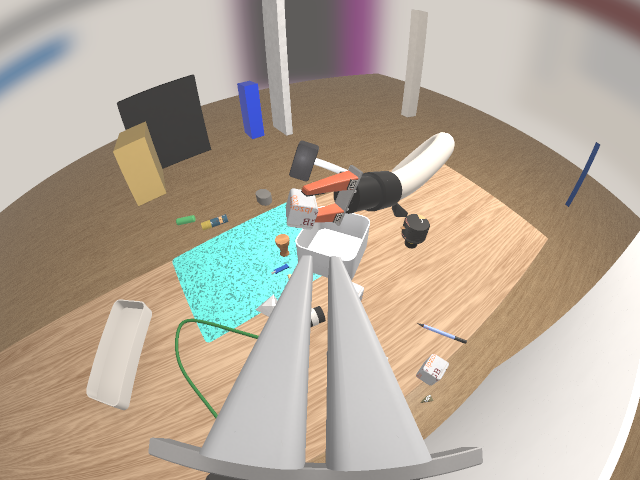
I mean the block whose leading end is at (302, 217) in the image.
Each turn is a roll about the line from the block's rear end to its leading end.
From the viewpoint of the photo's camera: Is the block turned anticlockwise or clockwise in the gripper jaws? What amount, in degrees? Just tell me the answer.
1° anticlockwise
